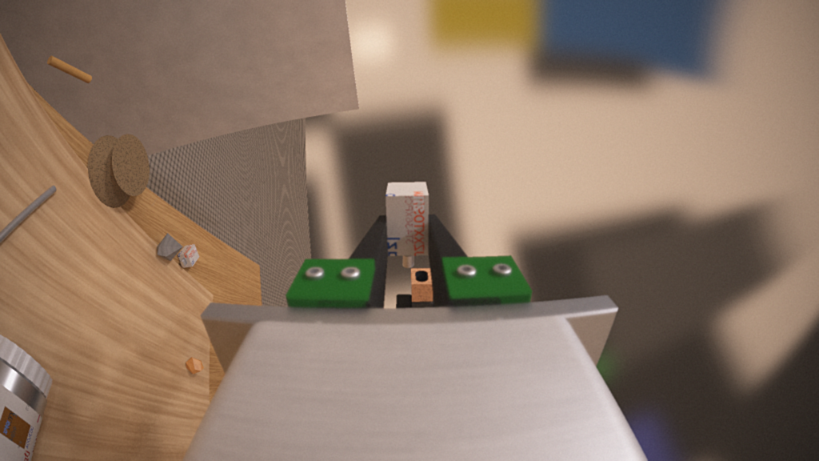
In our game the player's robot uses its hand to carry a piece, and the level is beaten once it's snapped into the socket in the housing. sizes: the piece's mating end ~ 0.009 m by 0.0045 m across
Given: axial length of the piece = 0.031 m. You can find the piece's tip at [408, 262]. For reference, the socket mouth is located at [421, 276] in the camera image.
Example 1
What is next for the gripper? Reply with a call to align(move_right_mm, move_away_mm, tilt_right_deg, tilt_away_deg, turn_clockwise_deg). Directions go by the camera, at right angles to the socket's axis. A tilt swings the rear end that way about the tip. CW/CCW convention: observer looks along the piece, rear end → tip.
align(5.7, 7.0, 0, 0, 0)

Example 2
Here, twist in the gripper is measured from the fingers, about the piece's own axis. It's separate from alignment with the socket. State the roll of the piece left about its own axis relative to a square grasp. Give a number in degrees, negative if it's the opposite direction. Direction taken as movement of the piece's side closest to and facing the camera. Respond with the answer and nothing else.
0

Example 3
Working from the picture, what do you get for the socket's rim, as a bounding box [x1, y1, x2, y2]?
[415, 270, 428, 281]

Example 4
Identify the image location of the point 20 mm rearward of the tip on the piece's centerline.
[407, 217]

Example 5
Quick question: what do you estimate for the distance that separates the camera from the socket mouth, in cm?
15.0 cm

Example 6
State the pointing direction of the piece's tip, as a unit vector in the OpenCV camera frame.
[0.01, 0.92, 0.38]

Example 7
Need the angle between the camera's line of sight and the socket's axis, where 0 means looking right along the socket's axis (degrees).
59

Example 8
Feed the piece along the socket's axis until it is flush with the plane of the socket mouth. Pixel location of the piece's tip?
[408, 284]

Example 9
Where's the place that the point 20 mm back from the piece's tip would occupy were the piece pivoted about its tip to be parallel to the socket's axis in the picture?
[407, 217]
